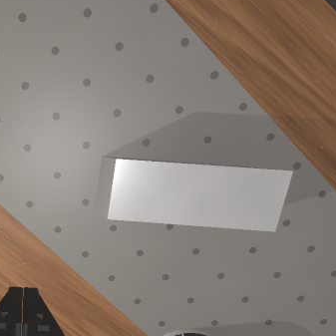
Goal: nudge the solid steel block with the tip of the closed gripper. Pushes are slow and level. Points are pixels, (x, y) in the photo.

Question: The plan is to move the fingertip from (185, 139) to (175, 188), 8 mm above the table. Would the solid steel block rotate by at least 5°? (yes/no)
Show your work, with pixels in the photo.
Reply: In the photo, it goes mostly down.
The center of mass is at (182, 191). Projected to the push's height, it's at (175, 189).
The push's line passes through the center of mass.
Pushing down, through the center of mass, slides it with almost no turn.
Answer: no
